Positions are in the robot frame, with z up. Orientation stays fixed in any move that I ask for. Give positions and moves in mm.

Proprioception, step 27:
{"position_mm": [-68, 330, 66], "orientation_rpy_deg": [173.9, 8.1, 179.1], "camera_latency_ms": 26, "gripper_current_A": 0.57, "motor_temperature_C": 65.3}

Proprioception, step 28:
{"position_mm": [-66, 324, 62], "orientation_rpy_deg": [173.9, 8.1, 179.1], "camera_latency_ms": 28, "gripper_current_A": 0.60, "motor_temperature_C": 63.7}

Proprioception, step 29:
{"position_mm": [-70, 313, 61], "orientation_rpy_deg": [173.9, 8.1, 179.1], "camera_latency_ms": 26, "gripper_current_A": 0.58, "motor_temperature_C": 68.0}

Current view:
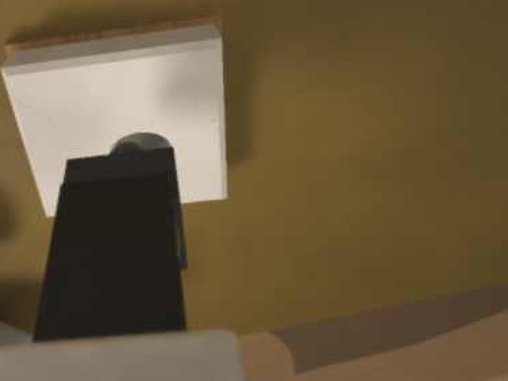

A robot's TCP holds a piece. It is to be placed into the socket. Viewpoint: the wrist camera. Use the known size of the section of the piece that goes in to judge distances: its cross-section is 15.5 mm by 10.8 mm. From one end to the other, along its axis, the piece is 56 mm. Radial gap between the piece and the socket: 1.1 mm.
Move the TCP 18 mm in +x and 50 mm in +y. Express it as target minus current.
[18, 50, 0]
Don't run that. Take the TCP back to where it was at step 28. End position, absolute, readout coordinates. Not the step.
[-66, 324, 62]
